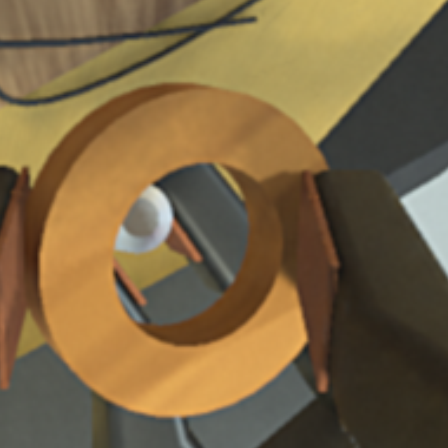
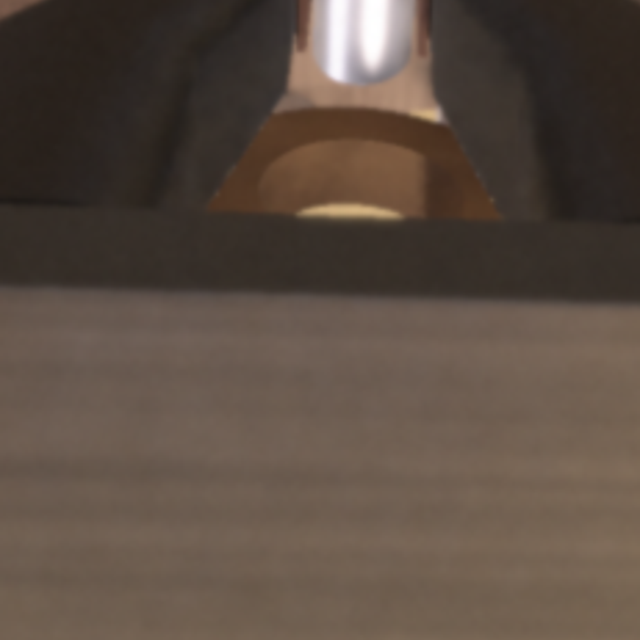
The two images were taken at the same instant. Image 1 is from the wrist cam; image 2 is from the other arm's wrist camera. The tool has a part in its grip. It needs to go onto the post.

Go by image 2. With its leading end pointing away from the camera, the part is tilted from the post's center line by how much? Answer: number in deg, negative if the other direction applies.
+18
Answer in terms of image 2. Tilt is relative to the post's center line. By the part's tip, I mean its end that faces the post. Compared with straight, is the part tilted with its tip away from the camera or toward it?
It's tilted with its tip away from the camera.
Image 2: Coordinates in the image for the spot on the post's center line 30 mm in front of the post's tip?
(350, 294)
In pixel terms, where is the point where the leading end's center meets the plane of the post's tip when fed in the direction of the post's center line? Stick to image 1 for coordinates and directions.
(147, 236)
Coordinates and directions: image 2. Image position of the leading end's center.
(362, 192)
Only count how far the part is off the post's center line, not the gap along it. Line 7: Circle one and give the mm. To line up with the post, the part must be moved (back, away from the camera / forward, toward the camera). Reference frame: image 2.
Back, away from the camera, 2.3 mm
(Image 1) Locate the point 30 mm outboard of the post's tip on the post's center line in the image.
(202, 216)
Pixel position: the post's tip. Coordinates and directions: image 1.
(140, 217)
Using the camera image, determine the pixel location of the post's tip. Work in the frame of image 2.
(361, 65)
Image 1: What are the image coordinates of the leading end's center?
(170, 238)
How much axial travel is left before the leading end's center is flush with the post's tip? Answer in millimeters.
12.8 mm
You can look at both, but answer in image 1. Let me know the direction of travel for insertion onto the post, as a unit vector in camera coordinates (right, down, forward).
[-0.22, 0.07, 0.97]
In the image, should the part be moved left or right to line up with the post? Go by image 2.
Left
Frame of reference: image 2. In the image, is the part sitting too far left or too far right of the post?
Right
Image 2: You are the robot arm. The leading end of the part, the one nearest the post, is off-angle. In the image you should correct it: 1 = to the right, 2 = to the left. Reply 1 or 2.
2
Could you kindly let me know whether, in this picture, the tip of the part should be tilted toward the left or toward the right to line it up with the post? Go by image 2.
The tip should be tilted toward the left.
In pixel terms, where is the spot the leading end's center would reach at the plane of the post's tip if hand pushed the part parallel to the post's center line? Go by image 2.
(368, 85)
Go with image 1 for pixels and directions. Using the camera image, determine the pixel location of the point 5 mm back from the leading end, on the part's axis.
(192, 250)
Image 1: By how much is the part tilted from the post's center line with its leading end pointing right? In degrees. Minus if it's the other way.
-13
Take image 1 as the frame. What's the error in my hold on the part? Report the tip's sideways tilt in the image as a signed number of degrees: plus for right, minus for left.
-13°
